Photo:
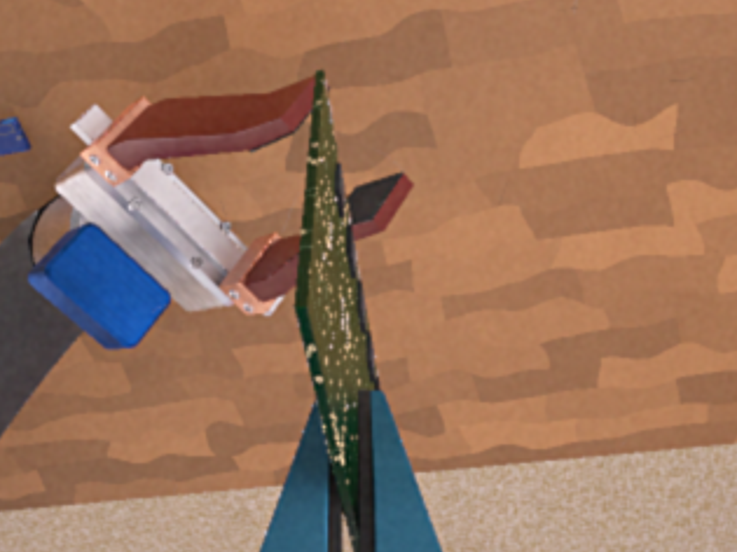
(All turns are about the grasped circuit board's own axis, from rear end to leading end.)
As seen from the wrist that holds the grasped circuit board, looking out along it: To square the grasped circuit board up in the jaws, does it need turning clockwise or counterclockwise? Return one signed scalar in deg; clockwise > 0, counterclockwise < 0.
8
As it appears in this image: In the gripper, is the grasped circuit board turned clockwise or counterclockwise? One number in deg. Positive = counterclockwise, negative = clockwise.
8
